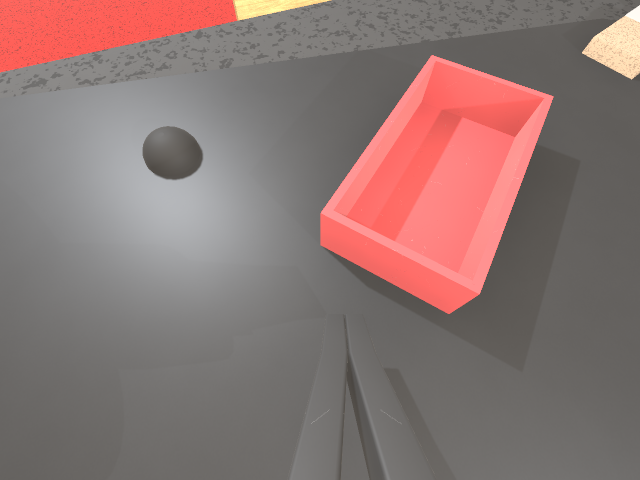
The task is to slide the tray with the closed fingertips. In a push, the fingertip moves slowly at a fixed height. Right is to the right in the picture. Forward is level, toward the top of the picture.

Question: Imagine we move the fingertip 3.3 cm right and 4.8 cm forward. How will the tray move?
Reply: It slides along with almost no turn.
